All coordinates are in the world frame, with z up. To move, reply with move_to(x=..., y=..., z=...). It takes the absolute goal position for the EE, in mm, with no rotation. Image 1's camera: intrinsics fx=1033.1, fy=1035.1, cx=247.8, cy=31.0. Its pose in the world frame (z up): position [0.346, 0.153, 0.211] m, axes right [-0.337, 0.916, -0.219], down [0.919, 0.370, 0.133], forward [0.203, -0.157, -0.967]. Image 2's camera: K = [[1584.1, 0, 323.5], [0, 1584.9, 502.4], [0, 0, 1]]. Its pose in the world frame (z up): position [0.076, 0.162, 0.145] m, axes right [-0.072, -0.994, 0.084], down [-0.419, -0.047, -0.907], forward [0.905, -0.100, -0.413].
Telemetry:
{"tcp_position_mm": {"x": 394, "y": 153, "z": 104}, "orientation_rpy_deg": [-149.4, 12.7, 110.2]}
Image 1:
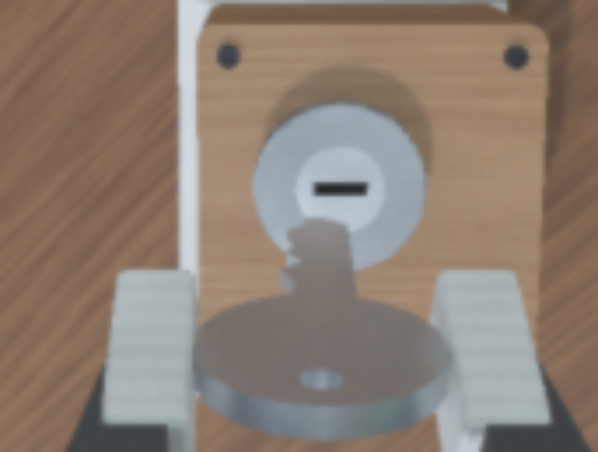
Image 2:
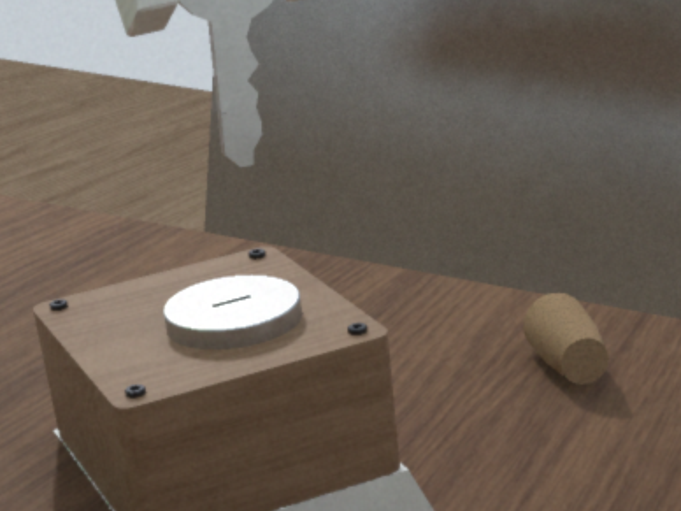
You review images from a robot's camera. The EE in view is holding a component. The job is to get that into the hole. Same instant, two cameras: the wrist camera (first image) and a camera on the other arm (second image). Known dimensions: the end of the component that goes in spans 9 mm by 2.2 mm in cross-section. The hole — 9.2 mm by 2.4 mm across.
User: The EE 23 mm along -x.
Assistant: move_to(x=371, y=153, z=104)
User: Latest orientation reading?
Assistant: [-149.4, 12.7, 110.2]
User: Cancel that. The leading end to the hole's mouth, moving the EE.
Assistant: move_to(x=397, y=154, z=74)
